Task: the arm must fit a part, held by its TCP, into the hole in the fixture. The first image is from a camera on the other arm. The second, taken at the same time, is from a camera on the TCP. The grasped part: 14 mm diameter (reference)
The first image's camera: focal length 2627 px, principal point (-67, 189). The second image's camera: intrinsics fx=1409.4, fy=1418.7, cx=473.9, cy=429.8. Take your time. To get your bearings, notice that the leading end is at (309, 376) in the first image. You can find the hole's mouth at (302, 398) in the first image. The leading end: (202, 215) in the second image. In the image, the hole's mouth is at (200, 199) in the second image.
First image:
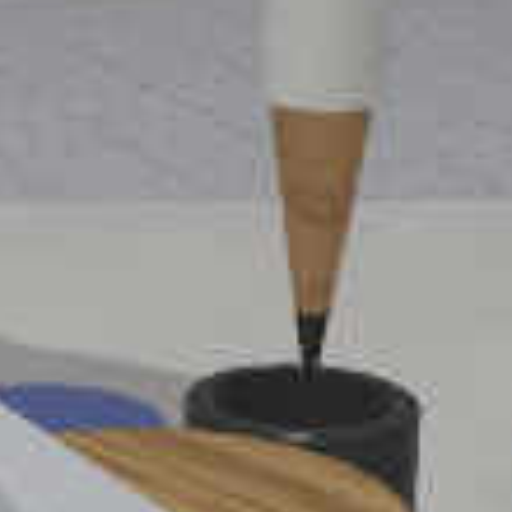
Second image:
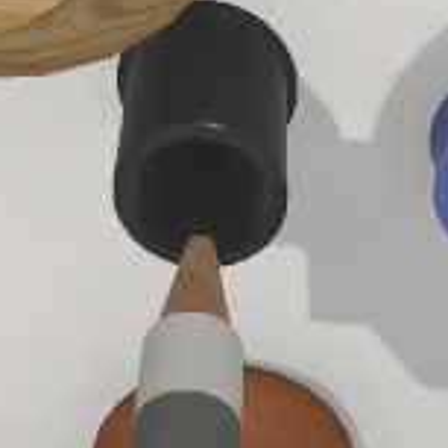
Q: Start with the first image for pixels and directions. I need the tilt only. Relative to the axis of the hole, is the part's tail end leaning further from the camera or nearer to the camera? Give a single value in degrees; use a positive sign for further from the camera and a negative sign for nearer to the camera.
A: 0
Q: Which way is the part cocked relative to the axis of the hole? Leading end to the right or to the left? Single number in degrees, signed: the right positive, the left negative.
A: 0
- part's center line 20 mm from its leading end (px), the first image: (316, 210)
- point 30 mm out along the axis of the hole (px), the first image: (312, 147)
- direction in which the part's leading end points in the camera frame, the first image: [-0.01, 0.97, 0.24]
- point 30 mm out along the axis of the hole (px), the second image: (192, 318)
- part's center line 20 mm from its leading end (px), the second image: (197, 293)
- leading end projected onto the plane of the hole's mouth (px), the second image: (203, 207)
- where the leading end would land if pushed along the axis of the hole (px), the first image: (308, 395)
